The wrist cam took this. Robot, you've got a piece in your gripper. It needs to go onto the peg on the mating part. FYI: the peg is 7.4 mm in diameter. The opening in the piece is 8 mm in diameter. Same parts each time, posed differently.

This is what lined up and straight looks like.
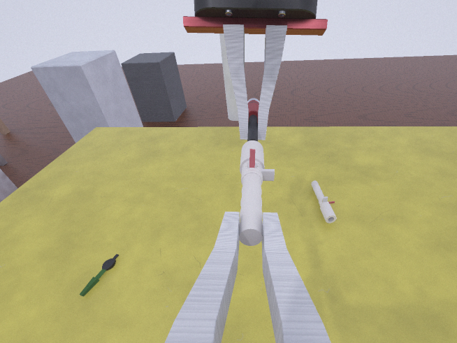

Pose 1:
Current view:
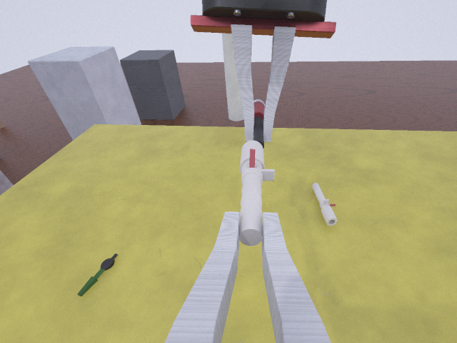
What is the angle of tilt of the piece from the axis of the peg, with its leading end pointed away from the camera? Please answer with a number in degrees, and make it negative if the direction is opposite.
0
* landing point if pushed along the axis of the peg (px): [252, 145]
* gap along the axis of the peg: 8.3 mm

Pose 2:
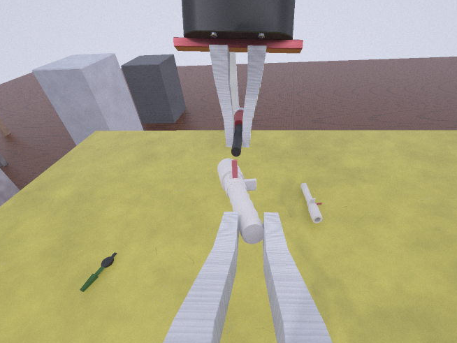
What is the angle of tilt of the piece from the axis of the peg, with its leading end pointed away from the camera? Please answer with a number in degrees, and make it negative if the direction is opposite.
11
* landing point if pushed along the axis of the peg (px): [230, 151]
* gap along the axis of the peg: 27.2 mm

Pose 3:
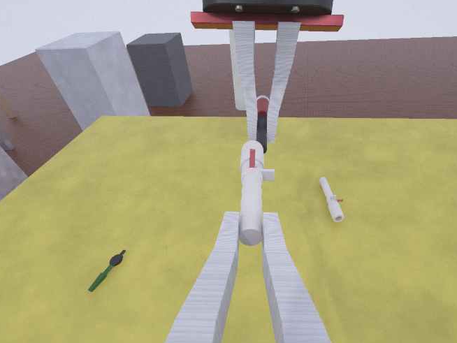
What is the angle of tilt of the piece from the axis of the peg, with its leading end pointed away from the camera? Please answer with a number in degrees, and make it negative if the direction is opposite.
3
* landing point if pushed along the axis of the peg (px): [252, 148]
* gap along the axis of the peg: 3.6 mm
